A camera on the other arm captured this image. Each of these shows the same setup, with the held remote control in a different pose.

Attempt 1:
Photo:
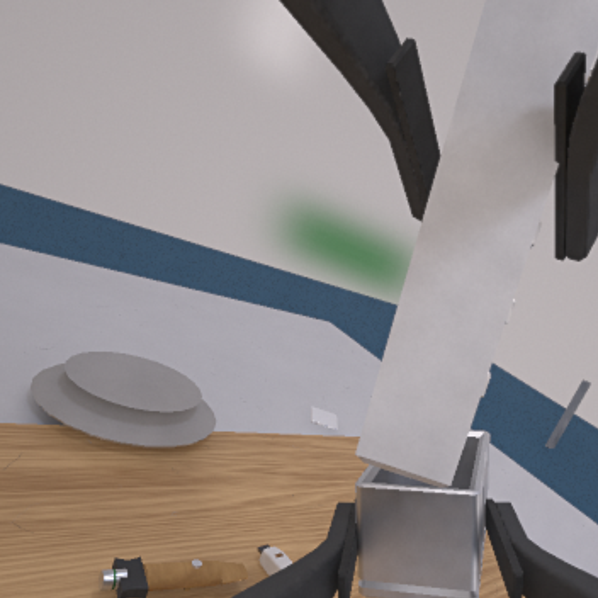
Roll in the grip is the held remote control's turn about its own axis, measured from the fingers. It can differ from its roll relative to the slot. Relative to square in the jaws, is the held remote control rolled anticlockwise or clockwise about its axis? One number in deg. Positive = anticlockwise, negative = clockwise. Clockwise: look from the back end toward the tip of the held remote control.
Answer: 21
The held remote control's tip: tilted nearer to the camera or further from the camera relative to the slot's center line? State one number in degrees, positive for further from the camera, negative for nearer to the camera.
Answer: -1
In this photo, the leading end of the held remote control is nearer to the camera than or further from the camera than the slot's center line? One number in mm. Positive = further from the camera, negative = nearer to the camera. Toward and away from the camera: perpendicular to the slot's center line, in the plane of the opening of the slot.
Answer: -13.2

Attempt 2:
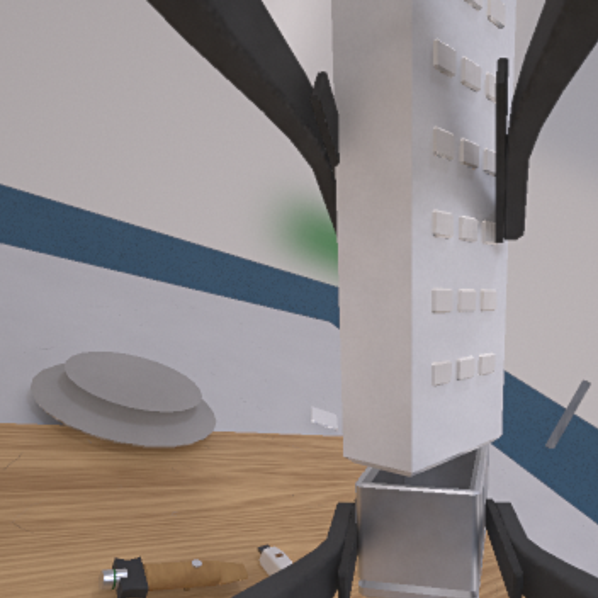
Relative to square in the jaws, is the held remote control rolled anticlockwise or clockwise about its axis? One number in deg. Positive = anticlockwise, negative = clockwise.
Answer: -27
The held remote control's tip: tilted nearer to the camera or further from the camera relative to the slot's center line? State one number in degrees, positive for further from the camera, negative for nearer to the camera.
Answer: -3
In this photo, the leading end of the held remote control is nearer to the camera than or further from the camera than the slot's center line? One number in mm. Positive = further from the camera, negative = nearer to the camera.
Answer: -7.3

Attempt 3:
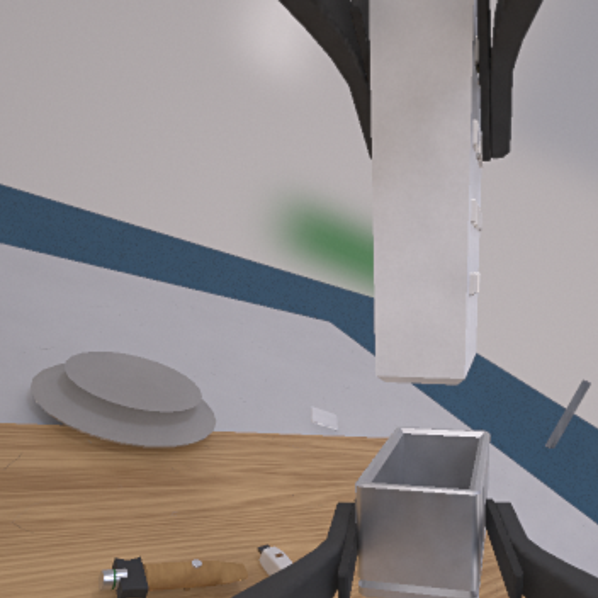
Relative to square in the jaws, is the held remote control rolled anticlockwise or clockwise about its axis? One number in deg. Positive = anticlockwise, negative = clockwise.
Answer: 0
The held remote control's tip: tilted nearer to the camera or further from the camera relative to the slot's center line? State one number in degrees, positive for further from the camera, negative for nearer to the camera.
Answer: 0
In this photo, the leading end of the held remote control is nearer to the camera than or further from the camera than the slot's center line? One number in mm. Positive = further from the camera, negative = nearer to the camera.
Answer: 0.0

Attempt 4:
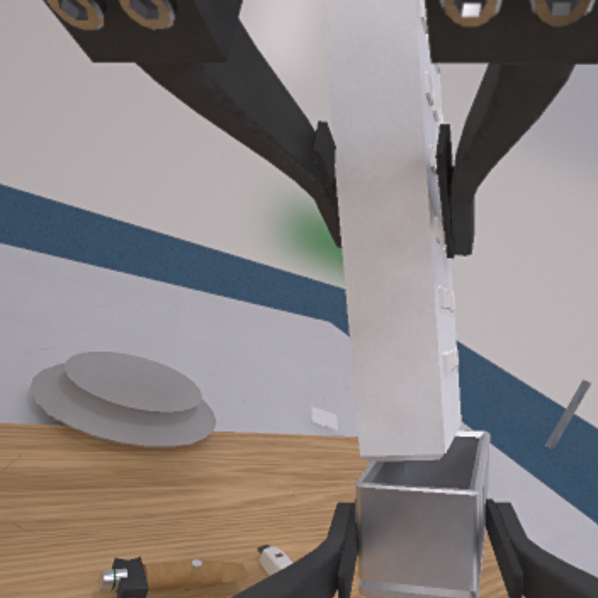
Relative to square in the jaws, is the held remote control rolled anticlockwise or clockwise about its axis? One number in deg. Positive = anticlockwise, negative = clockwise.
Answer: -1
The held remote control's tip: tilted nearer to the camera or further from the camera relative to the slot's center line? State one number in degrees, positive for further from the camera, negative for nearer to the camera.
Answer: -7
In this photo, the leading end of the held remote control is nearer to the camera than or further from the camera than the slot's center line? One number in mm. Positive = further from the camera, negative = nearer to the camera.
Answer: -0.6

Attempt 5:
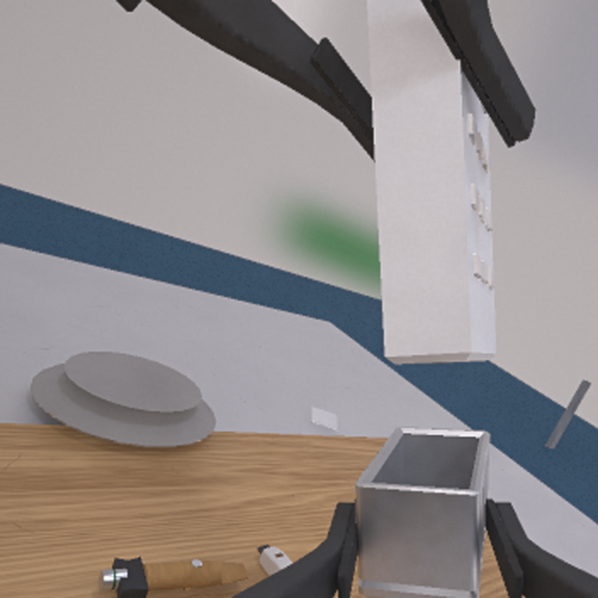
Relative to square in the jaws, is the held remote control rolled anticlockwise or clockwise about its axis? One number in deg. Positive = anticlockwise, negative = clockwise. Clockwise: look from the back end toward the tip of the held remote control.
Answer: 25
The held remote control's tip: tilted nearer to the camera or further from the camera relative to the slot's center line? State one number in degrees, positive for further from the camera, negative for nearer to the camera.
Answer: -10
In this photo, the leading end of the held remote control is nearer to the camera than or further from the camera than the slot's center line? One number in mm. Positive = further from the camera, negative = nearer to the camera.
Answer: 0.8
